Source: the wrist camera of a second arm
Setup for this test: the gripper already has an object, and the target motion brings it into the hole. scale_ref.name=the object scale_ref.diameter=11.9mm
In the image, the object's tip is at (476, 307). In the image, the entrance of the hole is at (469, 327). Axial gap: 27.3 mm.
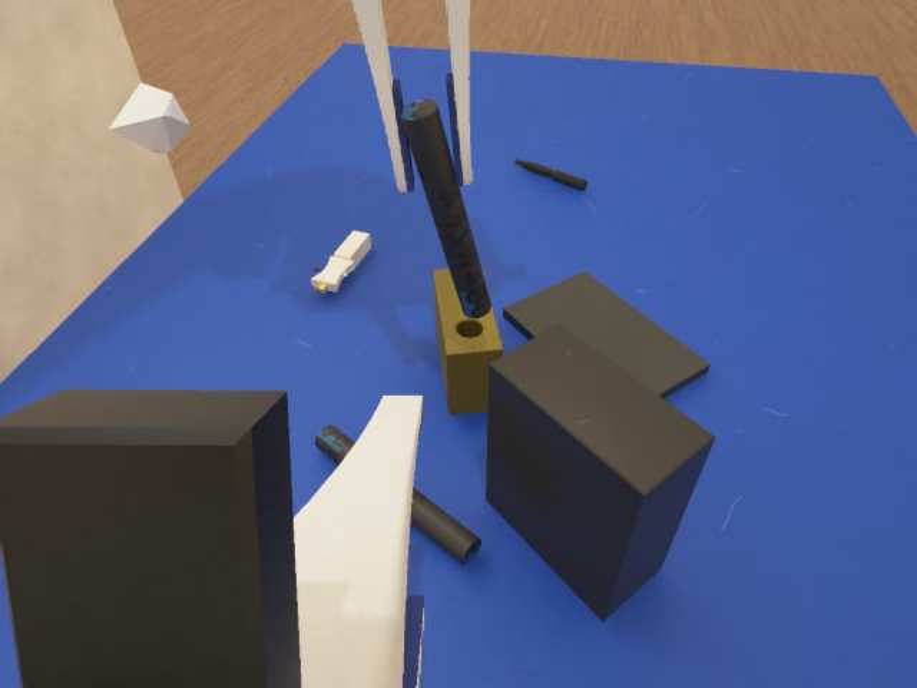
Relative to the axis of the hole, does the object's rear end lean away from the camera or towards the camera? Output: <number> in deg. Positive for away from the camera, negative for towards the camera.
-5

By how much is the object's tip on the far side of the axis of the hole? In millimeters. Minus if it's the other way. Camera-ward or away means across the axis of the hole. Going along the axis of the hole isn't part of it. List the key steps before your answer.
Tip at (476, 307), hole at (469, 327)
Gap along the axis ≈ 27.3 mm
Pushed straight in, it lands at (476, 356)
Its miss has a component of 28.4 px towards the camera
Scale that way ≈ 1.55 px/mm
Offset = 28.4 / 1.55 = 18.3 mm
Answer: -18.3

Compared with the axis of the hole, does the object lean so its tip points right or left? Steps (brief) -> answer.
Tip at (476, 307)
50 mm back along its center line: (447, 207)
If it were straight, that would be at (477, 198)
The difference has a component of 30.0 px left
At about 2.88 px/mm, that's 30.0 / 2.88 = 10.4 mm
Its rear end leans asin(10.4 / 50) = 12° that way, so its tip points right
Answer: Right

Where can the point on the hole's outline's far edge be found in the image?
(469, 318)

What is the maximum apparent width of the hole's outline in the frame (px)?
27

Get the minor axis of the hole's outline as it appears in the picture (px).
18

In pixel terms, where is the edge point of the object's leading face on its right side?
(491, 305)

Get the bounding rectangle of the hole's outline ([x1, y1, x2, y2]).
[456, 318, 483, 336]

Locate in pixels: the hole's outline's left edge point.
(456, 327)

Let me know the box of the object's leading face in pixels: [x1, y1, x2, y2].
[462, 297, 491, 318]

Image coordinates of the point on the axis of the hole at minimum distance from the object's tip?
(469, 279)
